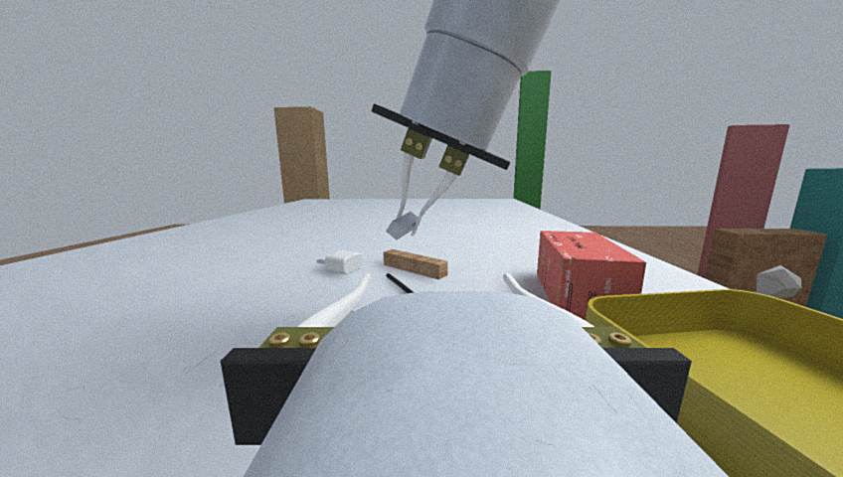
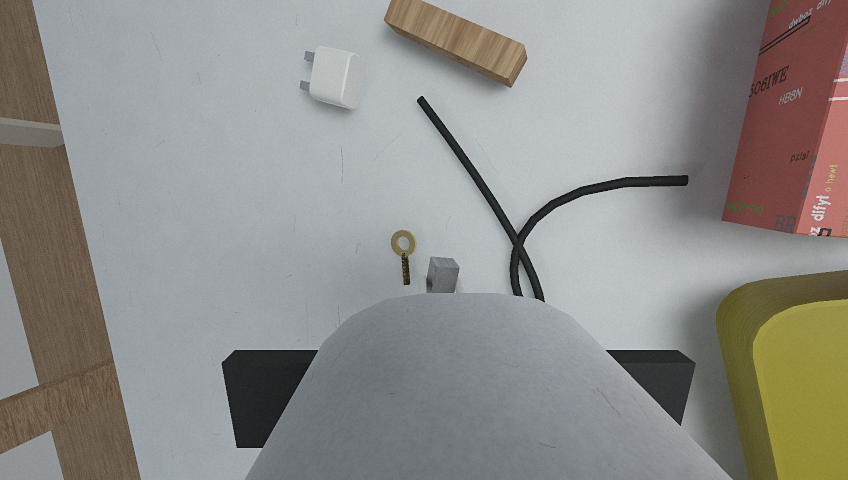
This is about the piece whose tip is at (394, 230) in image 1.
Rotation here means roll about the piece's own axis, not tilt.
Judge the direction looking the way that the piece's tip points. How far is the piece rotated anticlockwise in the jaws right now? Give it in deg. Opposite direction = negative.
11

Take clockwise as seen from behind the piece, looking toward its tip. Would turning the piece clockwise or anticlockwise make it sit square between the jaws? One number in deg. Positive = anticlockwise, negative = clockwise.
-11
